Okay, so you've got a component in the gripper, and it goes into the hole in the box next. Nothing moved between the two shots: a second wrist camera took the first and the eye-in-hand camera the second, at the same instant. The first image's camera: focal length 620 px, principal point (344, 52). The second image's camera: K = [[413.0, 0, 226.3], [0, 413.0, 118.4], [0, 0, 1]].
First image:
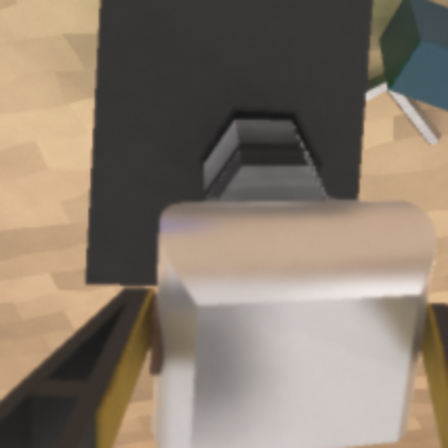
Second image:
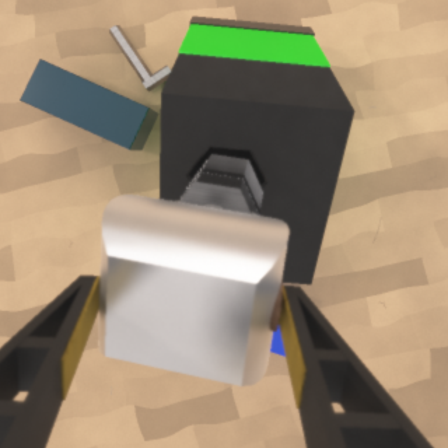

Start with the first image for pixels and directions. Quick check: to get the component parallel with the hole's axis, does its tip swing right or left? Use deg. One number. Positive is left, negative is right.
-7.0

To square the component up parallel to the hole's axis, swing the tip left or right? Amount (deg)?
7.0 degrees right

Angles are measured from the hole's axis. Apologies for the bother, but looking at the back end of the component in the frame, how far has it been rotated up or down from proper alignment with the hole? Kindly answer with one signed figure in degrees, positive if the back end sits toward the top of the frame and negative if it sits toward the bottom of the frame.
-11.9°

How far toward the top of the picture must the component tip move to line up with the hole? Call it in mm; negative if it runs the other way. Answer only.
-1
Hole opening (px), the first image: (261, 162)
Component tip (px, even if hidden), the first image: (259, 162)
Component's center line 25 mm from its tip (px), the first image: (270, 213)
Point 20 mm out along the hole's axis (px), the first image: (258, 182)
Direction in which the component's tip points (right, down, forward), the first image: [-0.22, -0.26, 0.94]
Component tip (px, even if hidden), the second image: (227, 185)
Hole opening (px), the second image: (226, 178)
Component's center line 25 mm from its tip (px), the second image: (215, 216)
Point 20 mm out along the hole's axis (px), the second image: (224, 213)
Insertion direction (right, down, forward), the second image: [0.03, -0.45, 0.89]
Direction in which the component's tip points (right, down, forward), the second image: [0.15, -0.24, 0.96]
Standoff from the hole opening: 3 mm
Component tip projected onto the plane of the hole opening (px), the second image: (227, 180)
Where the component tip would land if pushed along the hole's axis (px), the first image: (260, 159)
